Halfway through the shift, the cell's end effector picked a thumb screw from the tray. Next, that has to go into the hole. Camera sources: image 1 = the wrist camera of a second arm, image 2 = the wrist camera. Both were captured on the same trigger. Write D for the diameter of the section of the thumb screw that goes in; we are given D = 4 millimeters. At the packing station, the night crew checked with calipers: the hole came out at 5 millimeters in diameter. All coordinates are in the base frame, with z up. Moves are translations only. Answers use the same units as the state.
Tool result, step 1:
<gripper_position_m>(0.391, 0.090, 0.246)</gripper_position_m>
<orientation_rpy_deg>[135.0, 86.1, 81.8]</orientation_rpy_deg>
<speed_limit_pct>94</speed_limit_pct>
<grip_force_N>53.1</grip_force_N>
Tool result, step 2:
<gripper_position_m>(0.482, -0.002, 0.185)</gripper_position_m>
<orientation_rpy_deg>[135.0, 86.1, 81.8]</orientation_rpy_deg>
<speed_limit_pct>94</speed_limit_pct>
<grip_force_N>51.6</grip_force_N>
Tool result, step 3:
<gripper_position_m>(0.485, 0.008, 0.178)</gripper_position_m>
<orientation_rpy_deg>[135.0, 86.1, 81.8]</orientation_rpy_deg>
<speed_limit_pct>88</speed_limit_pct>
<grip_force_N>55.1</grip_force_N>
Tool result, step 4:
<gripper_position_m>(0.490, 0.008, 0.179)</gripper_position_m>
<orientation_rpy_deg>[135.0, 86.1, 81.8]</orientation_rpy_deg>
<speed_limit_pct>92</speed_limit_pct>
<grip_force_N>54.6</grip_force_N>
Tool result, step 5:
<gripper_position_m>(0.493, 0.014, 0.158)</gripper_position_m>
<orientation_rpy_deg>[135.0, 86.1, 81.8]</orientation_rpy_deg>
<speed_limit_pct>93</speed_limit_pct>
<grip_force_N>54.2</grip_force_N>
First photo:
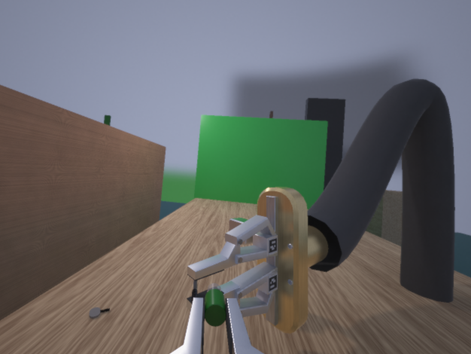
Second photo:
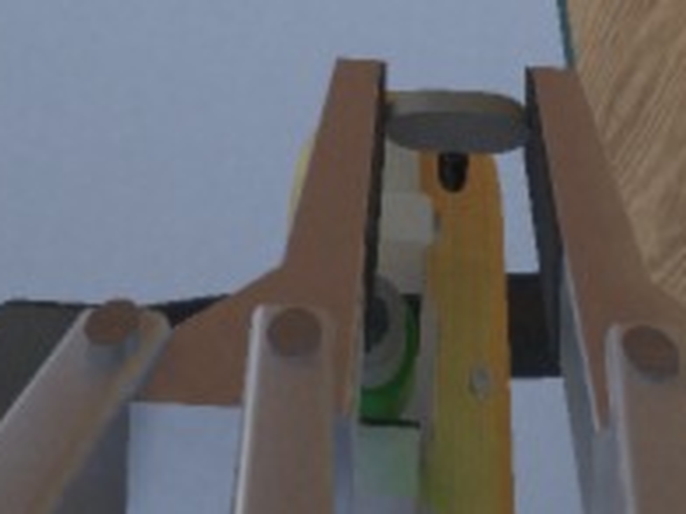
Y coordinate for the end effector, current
0.014 m

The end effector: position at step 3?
(0.485, 0.008, 0.178)

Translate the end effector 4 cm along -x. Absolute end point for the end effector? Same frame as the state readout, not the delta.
(0.453, 0.014, 0.158)
